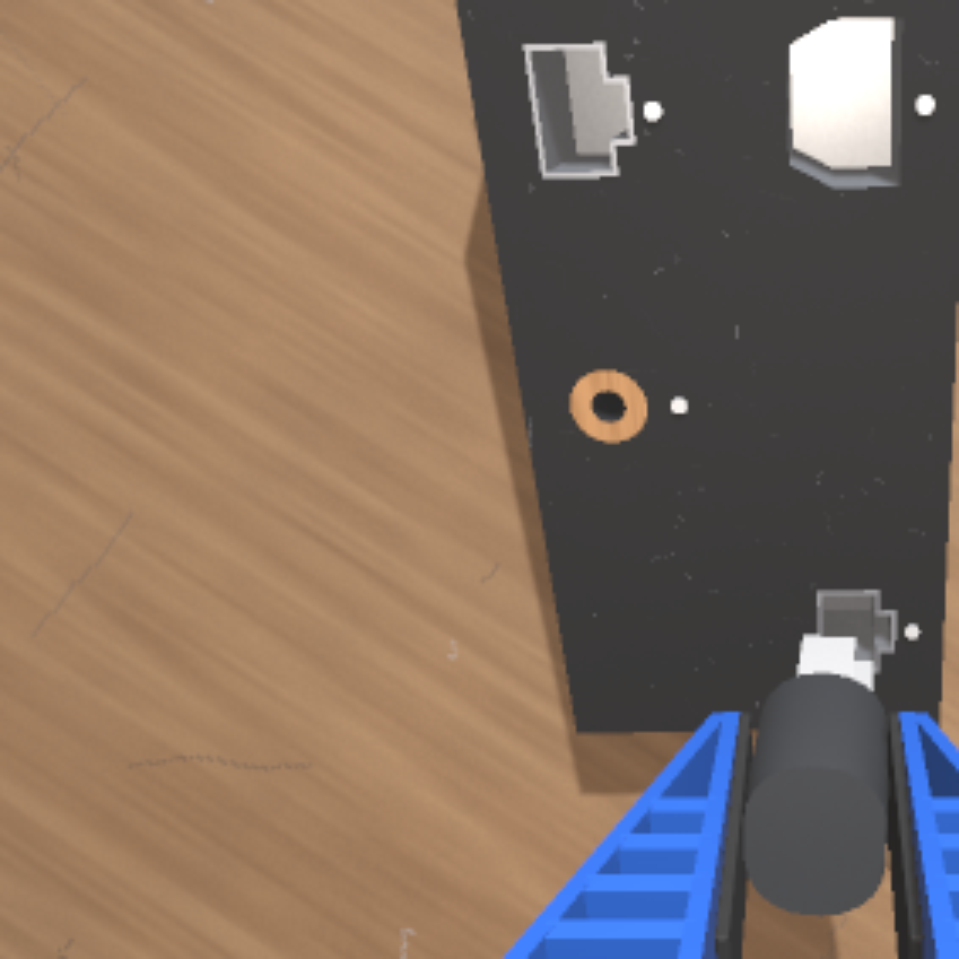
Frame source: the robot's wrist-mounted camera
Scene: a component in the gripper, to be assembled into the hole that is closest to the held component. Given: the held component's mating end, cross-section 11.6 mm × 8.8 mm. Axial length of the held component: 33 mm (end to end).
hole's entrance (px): (848, 632)
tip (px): (828, 676)
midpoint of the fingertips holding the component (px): (819, 759)
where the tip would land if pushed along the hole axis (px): (828, 633)
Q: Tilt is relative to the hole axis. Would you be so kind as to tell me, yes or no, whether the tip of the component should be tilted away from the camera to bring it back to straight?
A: No
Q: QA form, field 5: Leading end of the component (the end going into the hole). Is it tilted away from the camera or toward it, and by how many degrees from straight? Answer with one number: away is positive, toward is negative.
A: 9°
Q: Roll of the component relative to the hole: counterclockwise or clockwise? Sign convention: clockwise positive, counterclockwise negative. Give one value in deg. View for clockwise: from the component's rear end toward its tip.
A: 1
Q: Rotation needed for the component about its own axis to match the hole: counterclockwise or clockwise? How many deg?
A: counterclockwise, 1 degree
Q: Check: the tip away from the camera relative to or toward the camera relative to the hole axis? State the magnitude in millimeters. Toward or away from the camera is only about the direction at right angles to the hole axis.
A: away, 0.1 mm
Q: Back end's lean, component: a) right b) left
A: b
